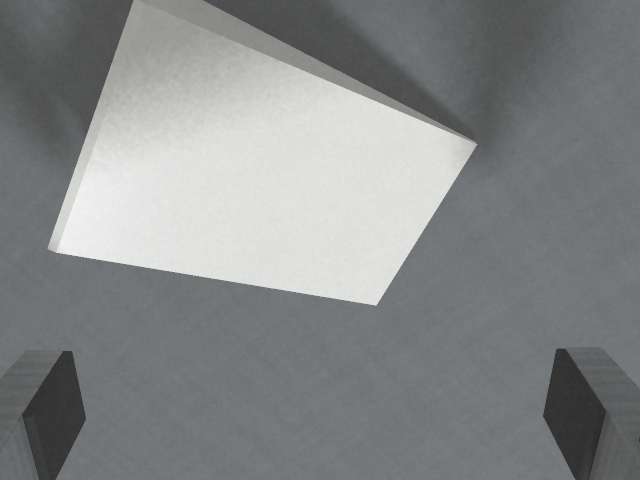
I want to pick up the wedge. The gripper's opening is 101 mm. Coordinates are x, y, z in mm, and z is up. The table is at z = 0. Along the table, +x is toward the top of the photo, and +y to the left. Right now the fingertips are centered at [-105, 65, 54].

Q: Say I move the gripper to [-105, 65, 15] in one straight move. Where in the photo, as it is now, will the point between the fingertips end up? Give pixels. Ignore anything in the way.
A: [314, 293]

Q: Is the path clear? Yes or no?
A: Yes

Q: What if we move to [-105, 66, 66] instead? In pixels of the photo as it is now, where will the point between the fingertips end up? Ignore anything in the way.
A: [309, 422]
